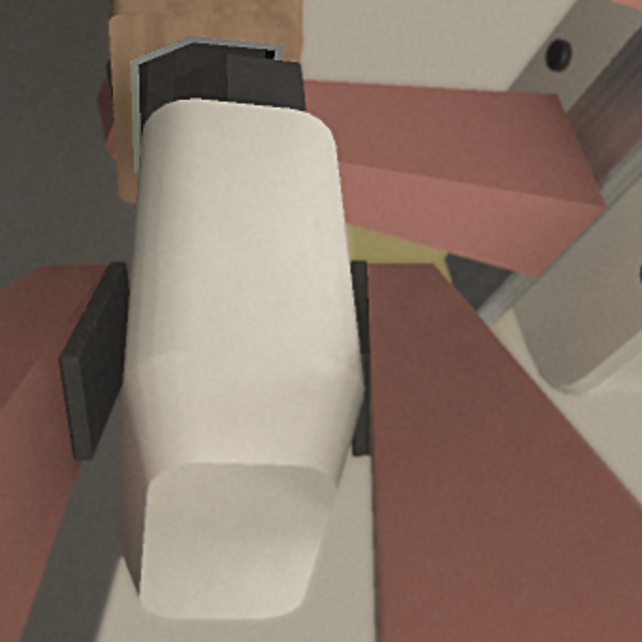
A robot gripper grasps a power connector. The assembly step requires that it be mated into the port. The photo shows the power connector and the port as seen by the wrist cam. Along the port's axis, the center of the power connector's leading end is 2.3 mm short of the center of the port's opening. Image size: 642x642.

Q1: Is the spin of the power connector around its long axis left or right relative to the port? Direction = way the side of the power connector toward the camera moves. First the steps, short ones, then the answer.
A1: Across its tip, its midline runs from [169, 142] to [285, 153]
Matched to the port, that would run from [168, 144] to [285, 151]
So it's rolled about 2° right
So: right
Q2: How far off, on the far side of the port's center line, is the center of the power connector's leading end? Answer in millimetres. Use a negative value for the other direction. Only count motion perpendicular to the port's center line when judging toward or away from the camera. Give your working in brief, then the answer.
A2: Tip at [228, 148], port at [203, 125]
Gap along the axis ≈ 2.3 mm
Pushed straight in, it lands at [228, 128]
Its miss has a component of 1.2 px to the far side
Scale that way ≈ 7.02 px/mm
Offset = 1.2 / 7.02 = 0.2 mm
So: 0.2
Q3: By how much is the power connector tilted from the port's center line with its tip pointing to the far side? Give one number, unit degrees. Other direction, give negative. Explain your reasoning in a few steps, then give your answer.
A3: Tip at [228, 148]
30 mm back along its center line: [231, 404]
If it were straight, that would be at [218, 446]
The difference has a component of 34.4 px to the near side
At about 5.43 px/mm, that's 34.4 / 5.43 = 6.3 mm
Its tail end leans asin(6.3 / 30) = 12° that way, so its tip points to the far side
So: 12
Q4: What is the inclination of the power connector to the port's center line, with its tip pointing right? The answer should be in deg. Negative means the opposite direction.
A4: -1
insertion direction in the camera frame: [-0.05, -0.87, 0.49]
